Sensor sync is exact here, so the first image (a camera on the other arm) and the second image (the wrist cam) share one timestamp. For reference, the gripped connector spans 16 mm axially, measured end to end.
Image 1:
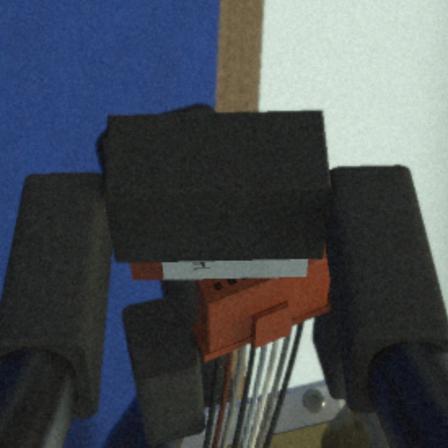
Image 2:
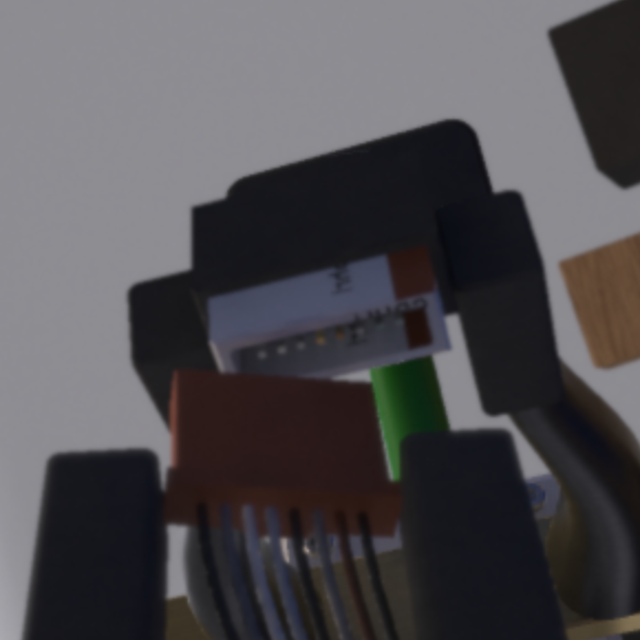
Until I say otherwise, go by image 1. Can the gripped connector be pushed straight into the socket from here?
No. Twist the gripped connector 22° counterclockwise, as seen from its tail end. Shift the gripped connector 6.2 mm left. Then push it straight in.
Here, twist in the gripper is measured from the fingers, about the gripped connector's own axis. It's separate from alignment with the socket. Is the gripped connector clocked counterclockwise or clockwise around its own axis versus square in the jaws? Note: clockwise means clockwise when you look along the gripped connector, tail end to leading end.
Clockwise
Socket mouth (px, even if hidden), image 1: (218, 252)
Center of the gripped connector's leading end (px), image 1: (265, 267)
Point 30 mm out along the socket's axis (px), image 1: (221, 348)
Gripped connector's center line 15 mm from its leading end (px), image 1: (261, 318)
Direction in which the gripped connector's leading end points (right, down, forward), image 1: [-0.02, -0.65, -0.76]
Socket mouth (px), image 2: (331, 347)
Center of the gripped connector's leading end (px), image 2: (271, 391)
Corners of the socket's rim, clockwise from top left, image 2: (227, 350), (424, 303), (435, 344), (242, 390)
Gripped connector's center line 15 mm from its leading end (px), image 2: (281, 501)
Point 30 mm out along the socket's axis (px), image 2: (361, 575)
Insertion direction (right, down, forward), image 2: [-0.01, -0.56, 0.83]
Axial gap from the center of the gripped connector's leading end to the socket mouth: 4.6 mm
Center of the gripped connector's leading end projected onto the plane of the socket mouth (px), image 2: (269, 361)
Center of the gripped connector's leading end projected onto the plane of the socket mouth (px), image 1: (265, 250)
